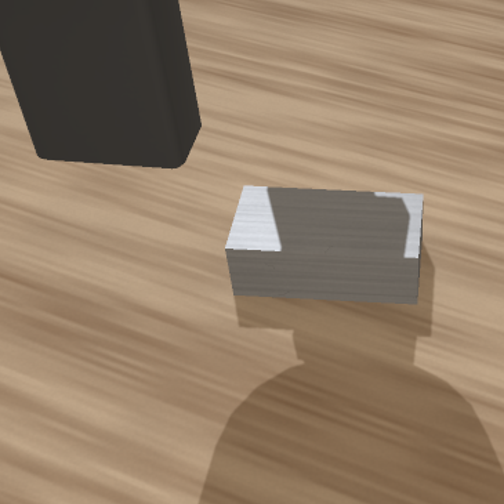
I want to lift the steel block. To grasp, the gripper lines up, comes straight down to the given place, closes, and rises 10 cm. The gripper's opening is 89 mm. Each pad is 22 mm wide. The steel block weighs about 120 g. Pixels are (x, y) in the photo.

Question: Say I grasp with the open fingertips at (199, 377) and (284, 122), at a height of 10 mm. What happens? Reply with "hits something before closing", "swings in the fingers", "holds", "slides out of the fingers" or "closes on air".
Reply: holds
